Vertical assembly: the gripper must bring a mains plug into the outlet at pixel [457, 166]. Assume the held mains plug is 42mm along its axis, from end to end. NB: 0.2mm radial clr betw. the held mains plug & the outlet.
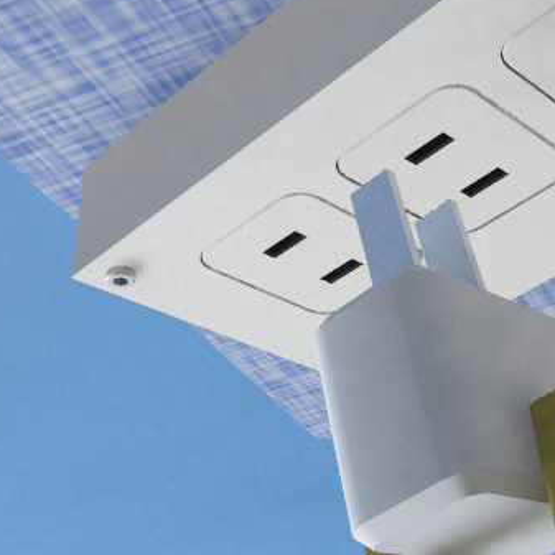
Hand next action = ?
Swing the mains plug's tail end 6° to the left and 3° nearer to the camera, pivoting on its tip. Move the mains plug 8 mm to the right and 13 mm further from the camera. Then slide it straight in.
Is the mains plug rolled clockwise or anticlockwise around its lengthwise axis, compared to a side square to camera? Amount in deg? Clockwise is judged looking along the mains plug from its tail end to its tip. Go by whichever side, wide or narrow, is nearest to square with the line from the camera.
anticlockwise, 32°
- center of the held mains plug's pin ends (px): [403, 196]
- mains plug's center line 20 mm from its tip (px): [446, 337]
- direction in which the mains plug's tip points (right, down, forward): [-0.22, -0.72, 0.66]
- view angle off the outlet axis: 53°
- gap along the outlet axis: 13 mm
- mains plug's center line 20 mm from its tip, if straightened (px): [426, 338]
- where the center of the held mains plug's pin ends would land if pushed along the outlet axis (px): [391, 121]
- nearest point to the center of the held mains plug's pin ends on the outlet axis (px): [473, 239]
